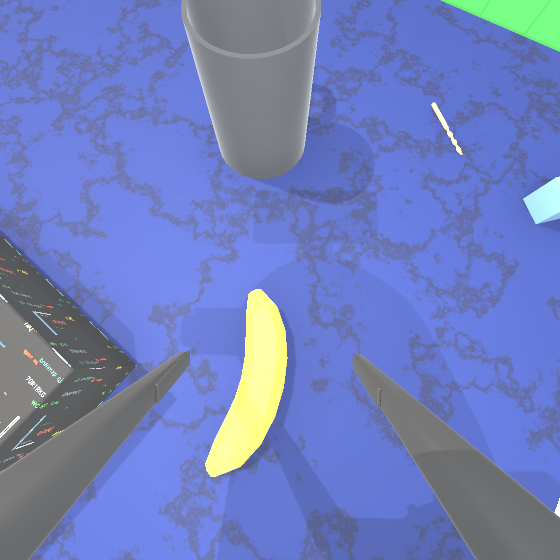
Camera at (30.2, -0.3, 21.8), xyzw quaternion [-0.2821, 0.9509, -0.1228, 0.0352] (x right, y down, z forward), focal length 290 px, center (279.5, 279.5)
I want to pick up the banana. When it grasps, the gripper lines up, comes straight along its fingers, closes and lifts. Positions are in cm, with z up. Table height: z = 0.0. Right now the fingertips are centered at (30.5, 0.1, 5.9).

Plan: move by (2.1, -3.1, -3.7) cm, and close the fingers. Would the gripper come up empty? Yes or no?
Yes

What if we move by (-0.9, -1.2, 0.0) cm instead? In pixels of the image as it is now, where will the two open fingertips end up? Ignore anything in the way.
(216, 346) and (377, 349)

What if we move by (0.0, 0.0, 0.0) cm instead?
(190, 357) and (352, 360)

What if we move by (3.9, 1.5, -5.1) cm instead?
(154, 344) and (276, 346)
